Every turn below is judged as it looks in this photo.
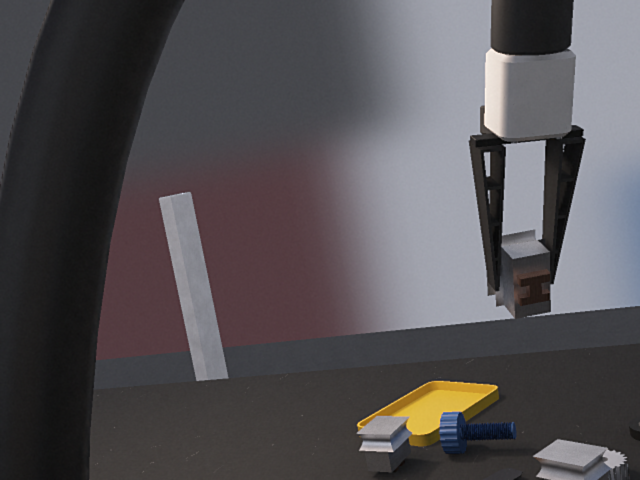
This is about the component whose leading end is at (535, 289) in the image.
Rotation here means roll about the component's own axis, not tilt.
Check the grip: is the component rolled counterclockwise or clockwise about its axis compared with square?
counterclockwise
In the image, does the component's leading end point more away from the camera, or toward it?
toward
